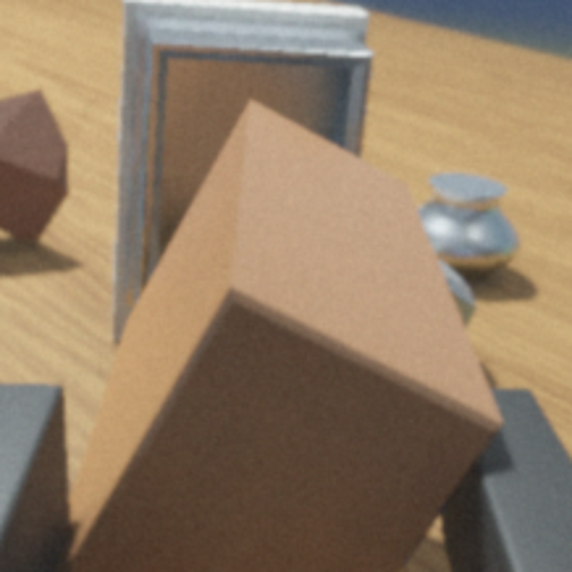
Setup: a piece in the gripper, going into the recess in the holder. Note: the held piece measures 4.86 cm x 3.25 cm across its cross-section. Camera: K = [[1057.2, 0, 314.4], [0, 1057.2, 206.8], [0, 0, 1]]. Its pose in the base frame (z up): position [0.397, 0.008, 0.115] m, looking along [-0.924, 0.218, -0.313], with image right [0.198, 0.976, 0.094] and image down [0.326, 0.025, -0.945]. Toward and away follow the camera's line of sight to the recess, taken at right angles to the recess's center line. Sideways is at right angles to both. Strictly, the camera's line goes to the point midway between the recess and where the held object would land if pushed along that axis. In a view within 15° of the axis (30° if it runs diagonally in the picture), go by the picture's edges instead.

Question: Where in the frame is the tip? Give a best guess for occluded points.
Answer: [265, 251]
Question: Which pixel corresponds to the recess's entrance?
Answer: [253, 192]
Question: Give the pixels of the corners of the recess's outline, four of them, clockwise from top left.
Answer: [168, 60], [355, 70], [329, 311], [155, 310]
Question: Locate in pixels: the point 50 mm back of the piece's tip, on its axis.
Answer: [261, 375]
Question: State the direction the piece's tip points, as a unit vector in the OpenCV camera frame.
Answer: [-0.03, -0.31, 0.95]
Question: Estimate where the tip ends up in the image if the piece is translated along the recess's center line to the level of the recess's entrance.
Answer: [244, 203]
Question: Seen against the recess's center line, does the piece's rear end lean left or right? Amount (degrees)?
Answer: Left, 8°
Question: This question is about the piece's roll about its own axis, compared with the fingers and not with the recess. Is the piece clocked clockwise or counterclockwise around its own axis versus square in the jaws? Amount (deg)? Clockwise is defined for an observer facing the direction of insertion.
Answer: Clockwise, 28°
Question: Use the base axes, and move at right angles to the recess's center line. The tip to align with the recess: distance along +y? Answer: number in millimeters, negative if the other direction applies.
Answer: +1.8
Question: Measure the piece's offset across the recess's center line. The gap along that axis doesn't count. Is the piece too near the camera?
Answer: No
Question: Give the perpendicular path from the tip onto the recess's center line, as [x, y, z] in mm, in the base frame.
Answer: [0.0, 1.8, 2.4]
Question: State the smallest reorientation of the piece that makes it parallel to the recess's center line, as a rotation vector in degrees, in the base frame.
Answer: [0, 0, 10]
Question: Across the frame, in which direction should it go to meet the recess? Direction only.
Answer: right
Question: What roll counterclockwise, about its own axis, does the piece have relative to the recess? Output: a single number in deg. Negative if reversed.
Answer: -24
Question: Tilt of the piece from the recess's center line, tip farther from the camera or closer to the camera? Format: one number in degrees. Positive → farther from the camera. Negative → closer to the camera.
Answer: +5
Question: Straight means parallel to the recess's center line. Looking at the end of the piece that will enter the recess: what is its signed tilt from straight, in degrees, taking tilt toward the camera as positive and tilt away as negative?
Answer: -5°
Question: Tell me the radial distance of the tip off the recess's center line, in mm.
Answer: 3.0 mm
